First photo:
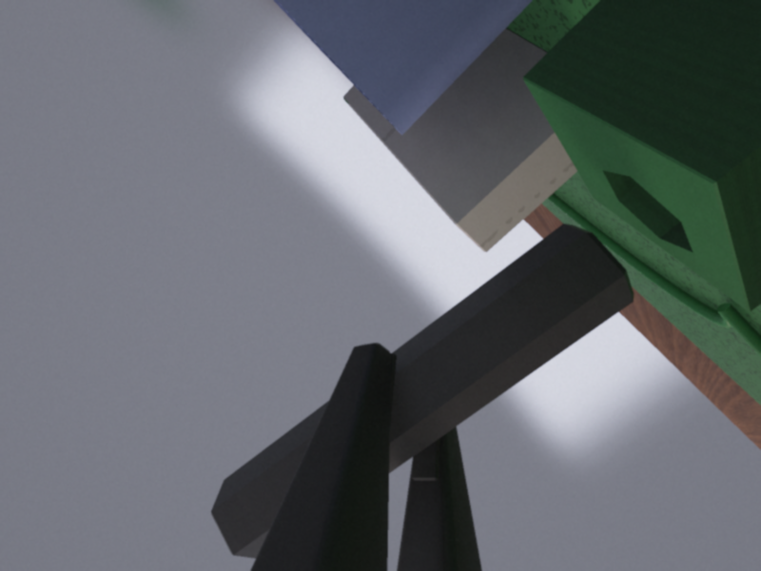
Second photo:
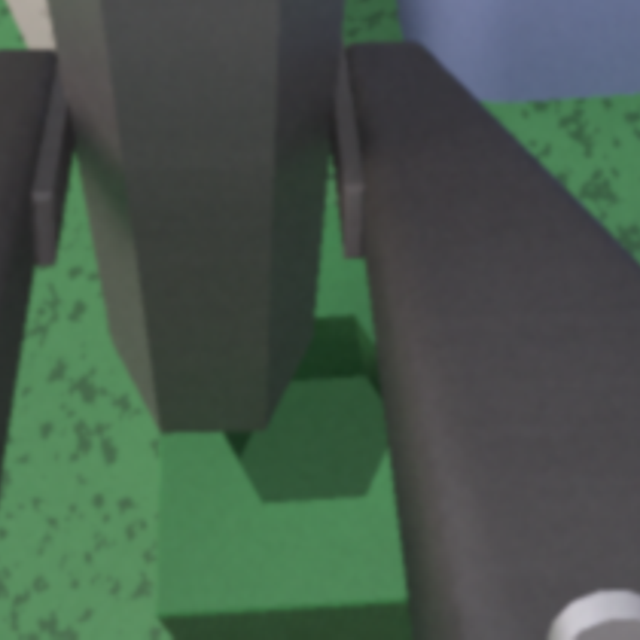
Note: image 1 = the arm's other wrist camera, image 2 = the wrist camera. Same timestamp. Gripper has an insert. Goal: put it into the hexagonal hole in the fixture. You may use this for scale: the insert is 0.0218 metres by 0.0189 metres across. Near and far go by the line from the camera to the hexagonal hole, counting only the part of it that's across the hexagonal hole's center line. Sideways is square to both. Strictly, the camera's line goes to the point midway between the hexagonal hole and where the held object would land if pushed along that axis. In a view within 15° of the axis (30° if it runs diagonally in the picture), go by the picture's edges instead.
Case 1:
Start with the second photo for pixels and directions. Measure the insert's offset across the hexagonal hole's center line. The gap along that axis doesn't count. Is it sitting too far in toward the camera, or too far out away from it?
Too far out away from it
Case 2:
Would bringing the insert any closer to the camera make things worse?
No
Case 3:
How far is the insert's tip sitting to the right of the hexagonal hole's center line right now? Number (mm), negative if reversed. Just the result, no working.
-7.8
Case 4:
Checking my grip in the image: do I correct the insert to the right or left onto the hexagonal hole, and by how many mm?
Right, 7.8 mm
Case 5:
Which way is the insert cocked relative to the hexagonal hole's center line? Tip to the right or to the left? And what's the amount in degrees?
7 degrees left
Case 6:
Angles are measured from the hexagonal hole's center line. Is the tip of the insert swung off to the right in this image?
No.
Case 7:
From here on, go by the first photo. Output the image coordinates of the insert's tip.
[602, 257]
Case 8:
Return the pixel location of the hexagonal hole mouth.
[646, 210]
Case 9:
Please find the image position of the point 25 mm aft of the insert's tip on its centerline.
[506, 327]
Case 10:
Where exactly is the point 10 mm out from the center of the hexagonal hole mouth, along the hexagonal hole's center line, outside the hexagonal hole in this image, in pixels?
[602, 246]
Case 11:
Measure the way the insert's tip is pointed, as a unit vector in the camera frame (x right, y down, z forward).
[0.77, -0.61, -0.16]
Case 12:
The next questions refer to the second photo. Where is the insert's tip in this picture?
[212, 343]
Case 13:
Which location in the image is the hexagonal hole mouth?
[309, 405]
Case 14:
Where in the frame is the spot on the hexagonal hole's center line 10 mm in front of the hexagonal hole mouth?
[301, 376]
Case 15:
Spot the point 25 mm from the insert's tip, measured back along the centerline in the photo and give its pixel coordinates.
[208, 252]
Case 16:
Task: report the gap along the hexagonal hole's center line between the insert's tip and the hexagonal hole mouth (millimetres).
10.4
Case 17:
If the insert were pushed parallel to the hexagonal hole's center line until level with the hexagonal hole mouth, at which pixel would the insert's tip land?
[225, 374]
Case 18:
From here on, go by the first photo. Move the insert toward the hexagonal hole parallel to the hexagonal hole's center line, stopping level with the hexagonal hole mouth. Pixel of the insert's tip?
[643, 224]
